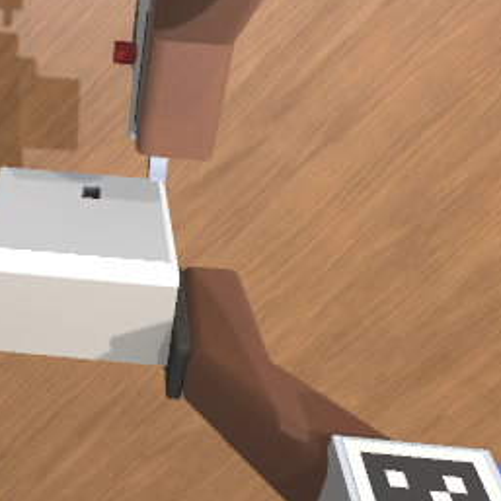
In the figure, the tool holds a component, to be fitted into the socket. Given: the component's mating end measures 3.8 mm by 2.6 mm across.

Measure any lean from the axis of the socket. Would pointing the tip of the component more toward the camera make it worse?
Yes
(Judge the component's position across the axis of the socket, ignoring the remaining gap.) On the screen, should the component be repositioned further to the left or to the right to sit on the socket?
It should be repositioned further to the left.
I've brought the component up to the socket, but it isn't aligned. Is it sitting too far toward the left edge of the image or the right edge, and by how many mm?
The right edge, 9.8 mm
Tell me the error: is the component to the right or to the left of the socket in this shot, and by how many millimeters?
To the right, 9.8 millimeters
